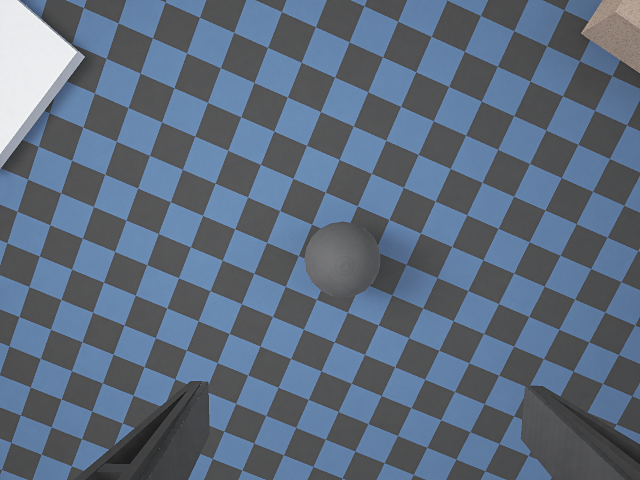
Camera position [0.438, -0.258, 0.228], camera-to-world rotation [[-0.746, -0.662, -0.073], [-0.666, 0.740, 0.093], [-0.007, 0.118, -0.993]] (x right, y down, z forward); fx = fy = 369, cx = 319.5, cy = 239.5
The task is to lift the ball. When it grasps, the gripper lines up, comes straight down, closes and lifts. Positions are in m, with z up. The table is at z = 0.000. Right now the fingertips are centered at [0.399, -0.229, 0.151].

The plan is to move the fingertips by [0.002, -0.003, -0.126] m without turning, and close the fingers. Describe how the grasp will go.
It's held firmly, and lifts cleanly.
